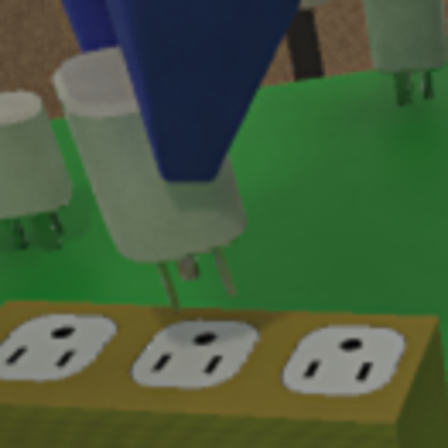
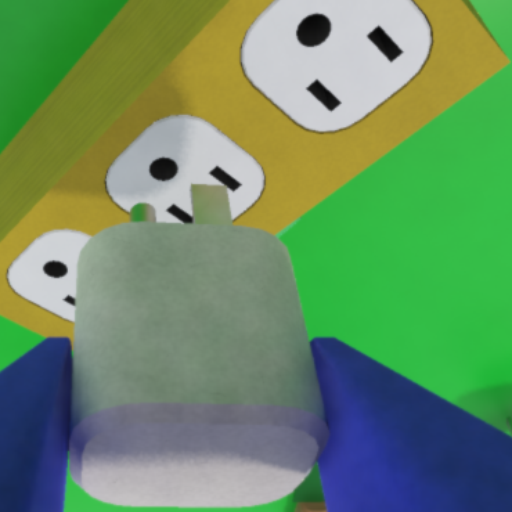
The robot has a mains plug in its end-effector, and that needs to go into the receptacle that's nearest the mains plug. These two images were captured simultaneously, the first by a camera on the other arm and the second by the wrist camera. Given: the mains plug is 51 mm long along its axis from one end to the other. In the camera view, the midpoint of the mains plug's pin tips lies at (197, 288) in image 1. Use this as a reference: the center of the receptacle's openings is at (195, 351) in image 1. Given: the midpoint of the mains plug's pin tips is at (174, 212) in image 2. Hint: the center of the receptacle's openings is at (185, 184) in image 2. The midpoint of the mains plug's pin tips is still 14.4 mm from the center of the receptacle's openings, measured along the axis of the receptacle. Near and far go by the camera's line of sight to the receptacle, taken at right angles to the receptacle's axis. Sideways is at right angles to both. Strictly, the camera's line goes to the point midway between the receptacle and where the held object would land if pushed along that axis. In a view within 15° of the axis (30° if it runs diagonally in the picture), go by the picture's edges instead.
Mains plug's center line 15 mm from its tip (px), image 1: (179, 231)
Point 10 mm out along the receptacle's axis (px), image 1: (184, 316)
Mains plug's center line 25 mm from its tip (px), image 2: (183, 318)
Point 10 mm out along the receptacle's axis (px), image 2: (187, 217)
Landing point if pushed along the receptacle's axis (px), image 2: (172, 163)
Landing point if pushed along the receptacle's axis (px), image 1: (212, 339)
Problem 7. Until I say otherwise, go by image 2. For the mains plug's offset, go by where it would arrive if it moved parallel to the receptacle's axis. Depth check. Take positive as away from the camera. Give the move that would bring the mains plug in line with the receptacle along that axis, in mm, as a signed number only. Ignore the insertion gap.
+5.5
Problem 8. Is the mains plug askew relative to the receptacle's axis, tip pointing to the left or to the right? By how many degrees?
Left, 1°
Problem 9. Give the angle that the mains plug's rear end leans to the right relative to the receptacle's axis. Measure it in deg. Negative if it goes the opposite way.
1
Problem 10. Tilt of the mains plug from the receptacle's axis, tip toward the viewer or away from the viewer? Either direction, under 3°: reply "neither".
neither
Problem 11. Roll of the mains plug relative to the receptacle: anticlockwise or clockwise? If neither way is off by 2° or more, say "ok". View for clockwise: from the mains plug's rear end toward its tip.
Anticlockwise
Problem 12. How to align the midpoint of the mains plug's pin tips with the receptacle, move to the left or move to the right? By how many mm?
Right, 2.3 mm
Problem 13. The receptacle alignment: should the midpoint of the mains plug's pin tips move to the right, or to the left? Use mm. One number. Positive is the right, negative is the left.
2.3
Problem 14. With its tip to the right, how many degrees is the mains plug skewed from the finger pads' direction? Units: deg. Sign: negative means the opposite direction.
-2
